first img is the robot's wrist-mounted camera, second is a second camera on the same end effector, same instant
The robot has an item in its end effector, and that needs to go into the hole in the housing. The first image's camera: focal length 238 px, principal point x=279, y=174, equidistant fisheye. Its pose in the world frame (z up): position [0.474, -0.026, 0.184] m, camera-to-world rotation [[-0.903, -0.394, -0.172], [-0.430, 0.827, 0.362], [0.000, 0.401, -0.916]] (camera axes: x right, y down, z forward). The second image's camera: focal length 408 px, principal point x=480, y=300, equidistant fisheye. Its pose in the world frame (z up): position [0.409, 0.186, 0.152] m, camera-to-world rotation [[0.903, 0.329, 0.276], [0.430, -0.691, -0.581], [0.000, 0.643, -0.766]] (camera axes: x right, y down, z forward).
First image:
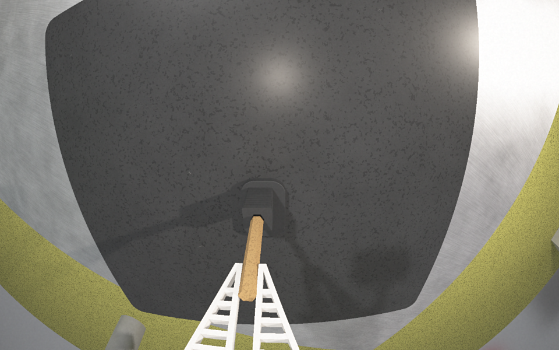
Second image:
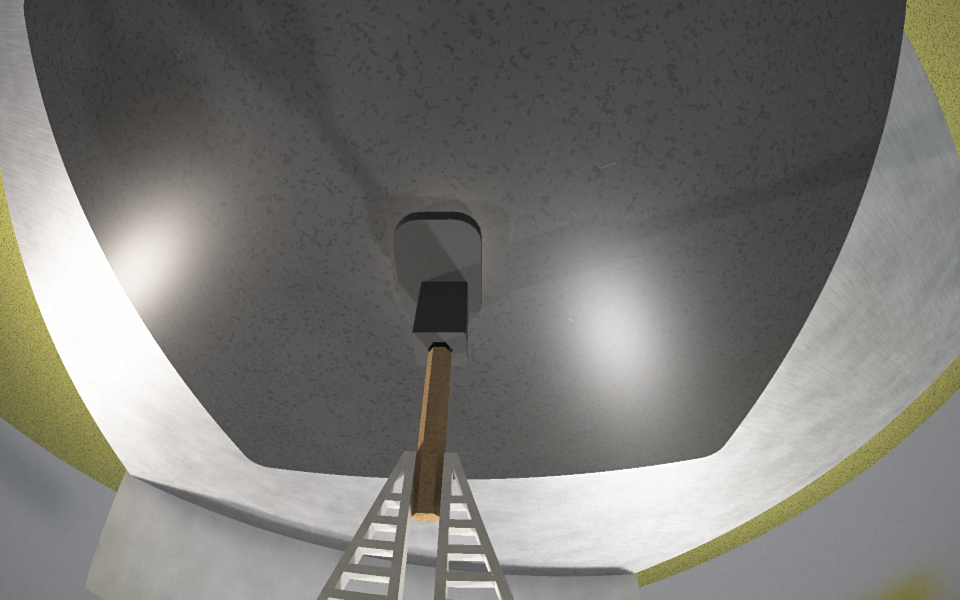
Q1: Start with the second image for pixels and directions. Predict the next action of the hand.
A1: It's lined up and straight, so guide it straight in.

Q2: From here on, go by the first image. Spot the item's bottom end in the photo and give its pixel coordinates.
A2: x=257, y=221

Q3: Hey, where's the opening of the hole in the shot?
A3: x=257, y=219

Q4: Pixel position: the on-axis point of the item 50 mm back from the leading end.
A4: x=250, y=271

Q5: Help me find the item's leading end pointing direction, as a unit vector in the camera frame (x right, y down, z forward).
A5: [0.00, -0.40, 0.92]

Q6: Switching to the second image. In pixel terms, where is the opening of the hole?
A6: x=440, y=350

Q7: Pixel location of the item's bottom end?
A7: x=439, y=354

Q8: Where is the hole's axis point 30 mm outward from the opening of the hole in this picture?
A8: x=434, y=411

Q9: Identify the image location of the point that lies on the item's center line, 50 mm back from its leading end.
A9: x=430, y=466

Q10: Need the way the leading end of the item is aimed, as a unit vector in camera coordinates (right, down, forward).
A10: [0.00, -0.65, 0.76]

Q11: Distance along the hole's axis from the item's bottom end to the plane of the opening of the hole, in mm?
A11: 2 mm

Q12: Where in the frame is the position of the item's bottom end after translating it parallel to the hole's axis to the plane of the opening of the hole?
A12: x=440, y=350

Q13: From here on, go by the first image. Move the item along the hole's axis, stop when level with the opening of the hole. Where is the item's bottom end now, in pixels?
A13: x=257, y=219
